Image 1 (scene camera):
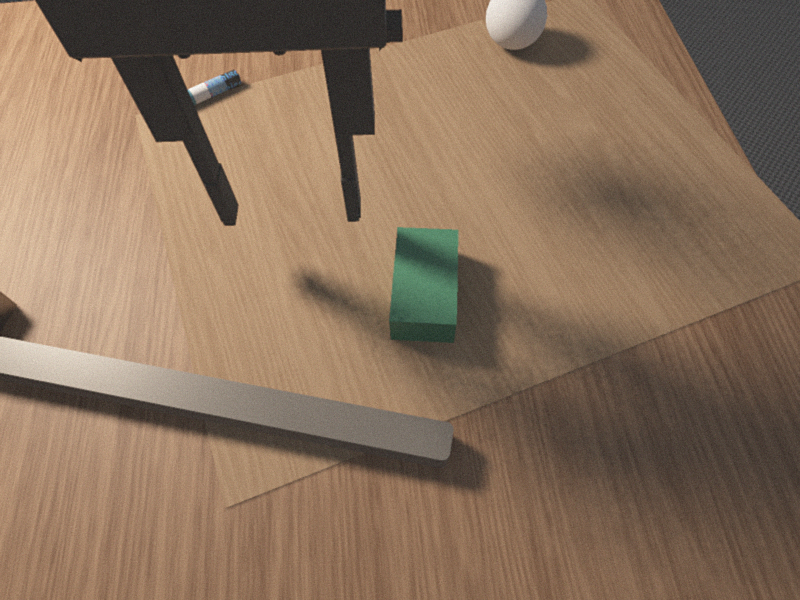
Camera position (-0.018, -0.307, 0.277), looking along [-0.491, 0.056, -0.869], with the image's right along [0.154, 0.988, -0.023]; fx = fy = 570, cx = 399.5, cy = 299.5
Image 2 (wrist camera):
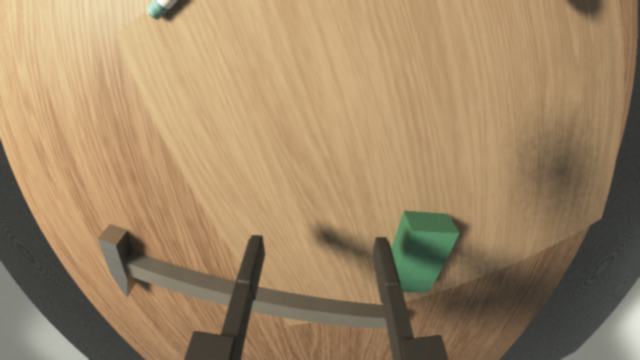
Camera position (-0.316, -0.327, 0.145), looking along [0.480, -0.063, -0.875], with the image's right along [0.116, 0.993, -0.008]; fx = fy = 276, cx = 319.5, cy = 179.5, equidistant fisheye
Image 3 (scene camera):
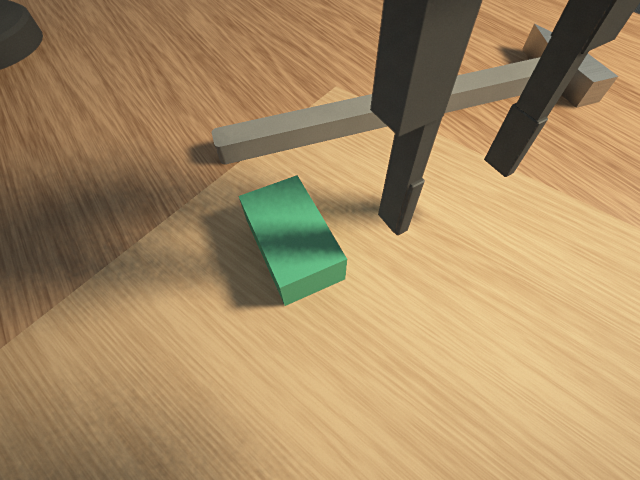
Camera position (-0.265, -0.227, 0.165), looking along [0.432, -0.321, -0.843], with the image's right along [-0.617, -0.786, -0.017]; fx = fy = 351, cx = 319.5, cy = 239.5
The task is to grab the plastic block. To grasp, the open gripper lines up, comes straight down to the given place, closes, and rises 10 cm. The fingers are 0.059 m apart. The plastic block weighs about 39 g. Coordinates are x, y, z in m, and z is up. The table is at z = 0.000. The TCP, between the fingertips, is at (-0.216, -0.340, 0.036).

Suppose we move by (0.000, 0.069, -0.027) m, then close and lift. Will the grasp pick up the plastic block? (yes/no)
no
